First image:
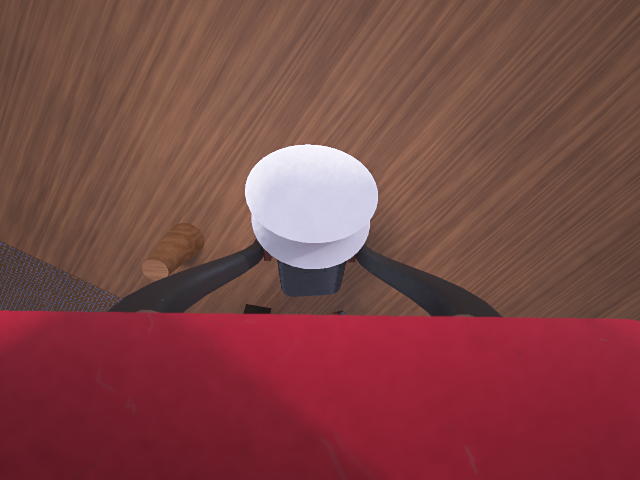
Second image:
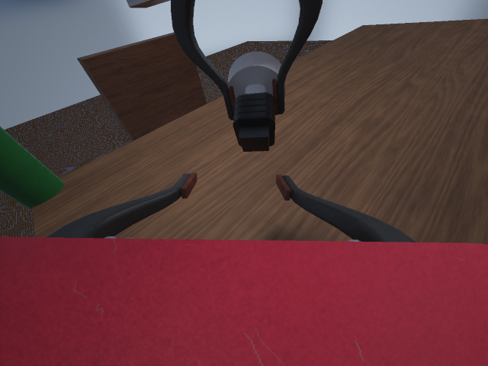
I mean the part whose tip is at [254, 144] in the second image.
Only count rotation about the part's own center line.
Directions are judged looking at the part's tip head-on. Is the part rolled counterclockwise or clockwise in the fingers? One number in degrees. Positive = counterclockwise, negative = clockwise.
-5
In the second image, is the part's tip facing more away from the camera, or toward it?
Toward
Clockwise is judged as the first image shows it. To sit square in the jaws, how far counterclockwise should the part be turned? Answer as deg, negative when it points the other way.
-5
